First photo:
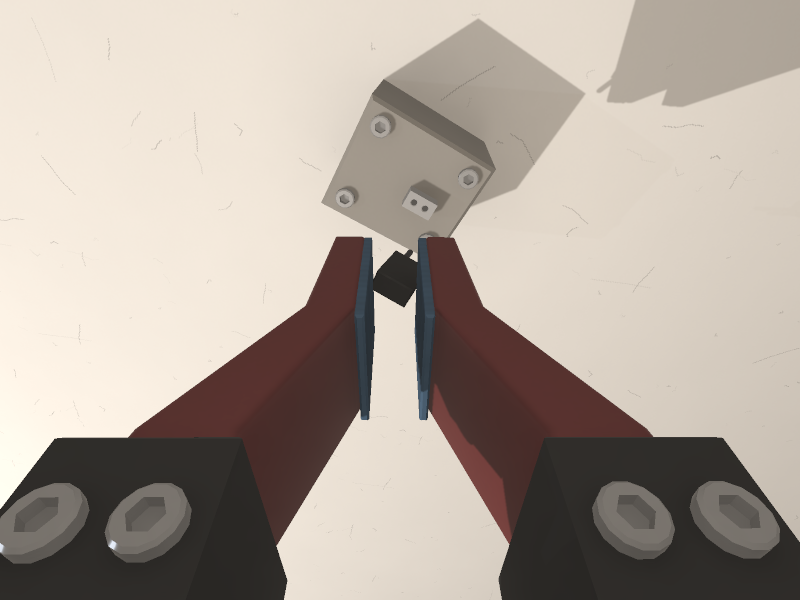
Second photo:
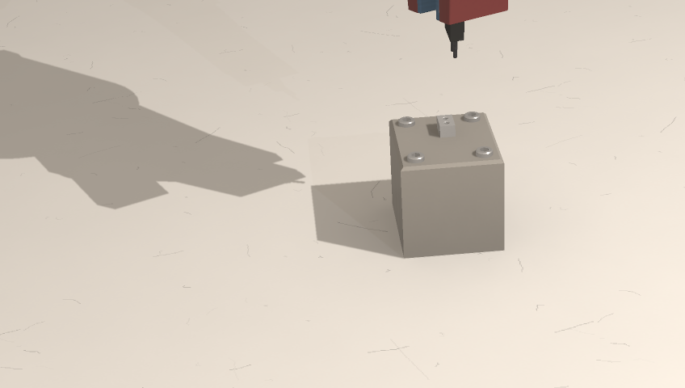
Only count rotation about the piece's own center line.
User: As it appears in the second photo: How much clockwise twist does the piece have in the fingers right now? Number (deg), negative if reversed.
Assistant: 24
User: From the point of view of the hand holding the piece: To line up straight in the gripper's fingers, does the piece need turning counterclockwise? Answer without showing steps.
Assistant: Yes
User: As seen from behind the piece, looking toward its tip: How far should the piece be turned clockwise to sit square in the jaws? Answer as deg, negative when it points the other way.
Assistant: -24
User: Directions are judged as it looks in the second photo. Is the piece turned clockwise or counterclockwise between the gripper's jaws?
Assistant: Clockwise
